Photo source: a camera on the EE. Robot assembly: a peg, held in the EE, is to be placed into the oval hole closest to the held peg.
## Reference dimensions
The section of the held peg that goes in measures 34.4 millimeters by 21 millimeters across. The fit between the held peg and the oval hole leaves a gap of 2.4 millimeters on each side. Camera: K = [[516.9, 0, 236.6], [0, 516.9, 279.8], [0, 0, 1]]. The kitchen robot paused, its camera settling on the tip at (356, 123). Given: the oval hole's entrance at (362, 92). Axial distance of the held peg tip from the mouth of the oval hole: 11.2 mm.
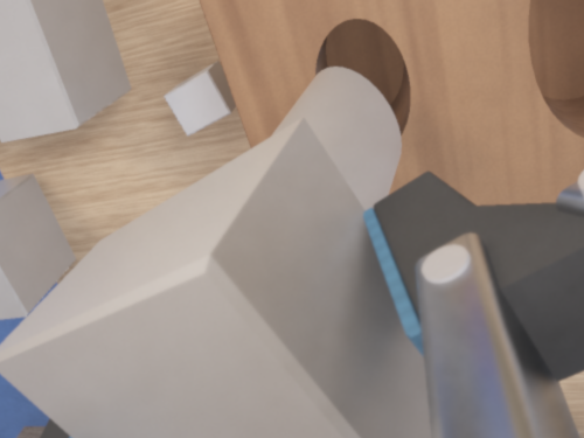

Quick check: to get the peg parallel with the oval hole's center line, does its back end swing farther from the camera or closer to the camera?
Closer

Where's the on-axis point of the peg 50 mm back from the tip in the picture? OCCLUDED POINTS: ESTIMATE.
(306, 222)

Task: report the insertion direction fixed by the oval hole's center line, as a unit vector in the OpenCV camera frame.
[0.21, -0.56, 0.80]

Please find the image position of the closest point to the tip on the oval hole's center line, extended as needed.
(361, 103)

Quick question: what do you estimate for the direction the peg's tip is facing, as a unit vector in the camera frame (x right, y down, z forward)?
[0.36, -0.62, 0.69]

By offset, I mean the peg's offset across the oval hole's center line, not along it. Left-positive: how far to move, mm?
-1 mm

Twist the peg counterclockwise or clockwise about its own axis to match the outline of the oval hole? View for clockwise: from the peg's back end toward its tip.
Clockwise

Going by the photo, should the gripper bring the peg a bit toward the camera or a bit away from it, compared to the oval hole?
A bit toward the camera, 5 mm.

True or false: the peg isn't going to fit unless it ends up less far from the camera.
True

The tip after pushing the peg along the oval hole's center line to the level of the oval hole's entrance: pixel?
(357, 111)

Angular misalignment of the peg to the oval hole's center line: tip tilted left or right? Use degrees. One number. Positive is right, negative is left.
10

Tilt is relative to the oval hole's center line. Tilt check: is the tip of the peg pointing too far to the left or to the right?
right
